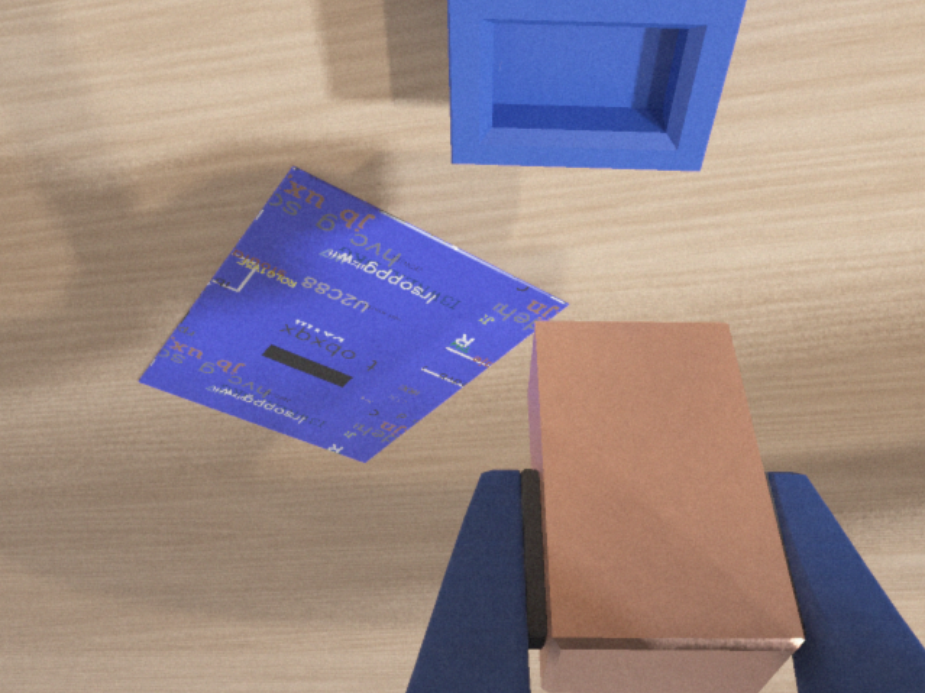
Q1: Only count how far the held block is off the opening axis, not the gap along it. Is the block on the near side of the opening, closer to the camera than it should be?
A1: No
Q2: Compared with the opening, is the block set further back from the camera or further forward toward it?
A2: Further back
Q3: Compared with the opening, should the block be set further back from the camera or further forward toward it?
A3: Further forward
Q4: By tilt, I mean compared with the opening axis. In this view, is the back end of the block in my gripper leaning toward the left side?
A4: No
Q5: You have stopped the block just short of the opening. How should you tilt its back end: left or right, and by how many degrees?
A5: Left, 3°
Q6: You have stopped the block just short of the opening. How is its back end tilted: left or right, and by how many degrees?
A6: Right, 3°
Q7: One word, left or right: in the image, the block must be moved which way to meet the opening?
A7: left
